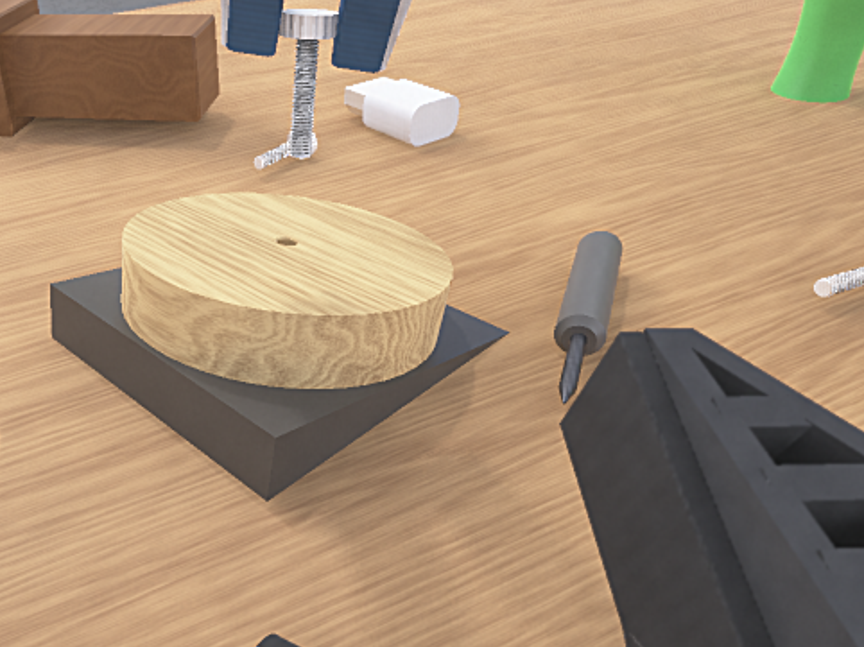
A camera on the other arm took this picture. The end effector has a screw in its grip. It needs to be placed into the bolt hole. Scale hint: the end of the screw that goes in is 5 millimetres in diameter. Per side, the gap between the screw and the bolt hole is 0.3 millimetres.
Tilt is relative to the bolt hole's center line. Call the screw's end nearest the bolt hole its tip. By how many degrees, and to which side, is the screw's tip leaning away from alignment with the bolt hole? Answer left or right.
4 degrees, right
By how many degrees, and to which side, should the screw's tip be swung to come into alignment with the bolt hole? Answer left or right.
4 degrees, left
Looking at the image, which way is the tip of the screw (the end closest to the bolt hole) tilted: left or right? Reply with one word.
right
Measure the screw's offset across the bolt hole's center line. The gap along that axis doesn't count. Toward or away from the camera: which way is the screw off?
Toward the camera
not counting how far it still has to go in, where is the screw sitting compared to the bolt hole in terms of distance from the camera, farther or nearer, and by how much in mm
nearer, 20 mm
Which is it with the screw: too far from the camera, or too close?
Too close to the camera, 20 mm.
